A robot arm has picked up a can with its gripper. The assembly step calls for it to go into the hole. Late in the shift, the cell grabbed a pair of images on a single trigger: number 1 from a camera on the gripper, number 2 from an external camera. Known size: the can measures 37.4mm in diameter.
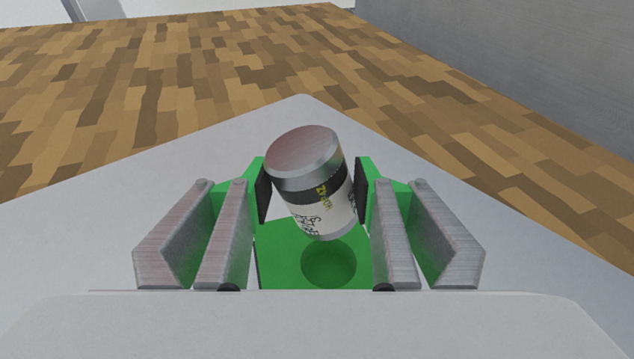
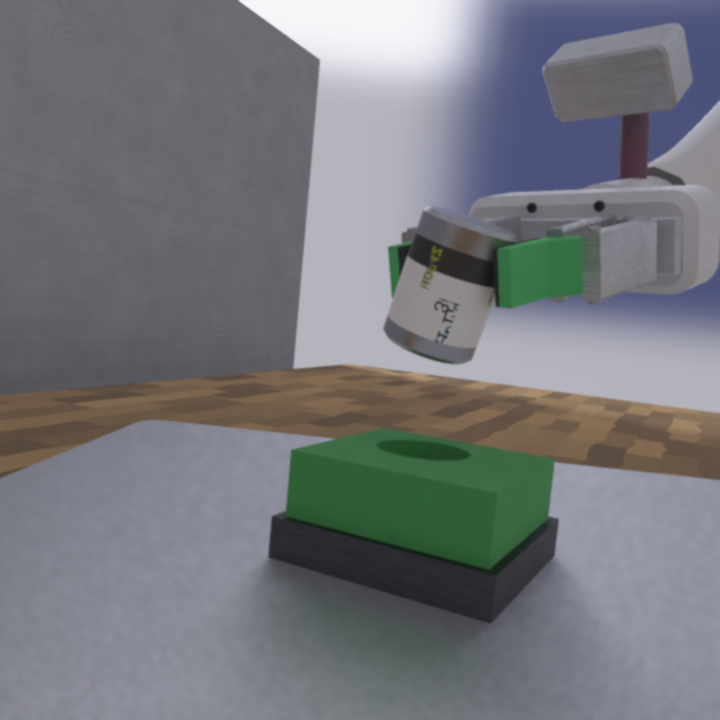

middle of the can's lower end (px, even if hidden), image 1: x=329, y=215
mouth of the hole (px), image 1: x=328, y=261
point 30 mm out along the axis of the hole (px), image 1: x=329, y=235
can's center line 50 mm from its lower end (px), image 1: x=300, y=150
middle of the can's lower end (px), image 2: x=426, y=346
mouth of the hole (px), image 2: x=423, y=449
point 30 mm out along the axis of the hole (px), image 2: x=430, y=376
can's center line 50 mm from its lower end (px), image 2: x=469, y=226
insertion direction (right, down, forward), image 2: [-0.09, 0.99, 0.08]
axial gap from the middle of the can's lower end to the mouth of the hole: 42.1 mm
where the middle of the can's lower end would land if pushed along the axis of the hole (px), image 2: x=415, y=450
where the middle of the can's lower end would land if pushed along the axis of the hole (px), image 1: x=327, y=254
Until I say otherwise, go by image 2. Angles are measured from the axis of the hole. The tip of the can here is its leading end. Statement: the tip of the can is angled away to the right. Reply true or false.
false
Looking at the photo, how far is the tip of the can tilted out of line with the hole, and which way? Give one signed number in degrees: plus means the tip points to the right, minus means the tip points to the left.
-14°
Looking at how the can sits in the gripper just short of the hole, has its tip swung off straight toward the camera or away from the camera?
Its tip has swung 12° away from the camera.
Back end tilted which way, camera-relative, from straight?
Toward the camera.
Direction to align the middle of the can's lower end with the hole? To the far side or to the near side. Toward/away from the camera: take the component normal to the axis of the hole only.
far side
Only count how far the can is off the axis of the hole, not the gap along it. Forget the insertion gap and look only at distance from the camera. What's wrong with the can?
Too close to the camera.
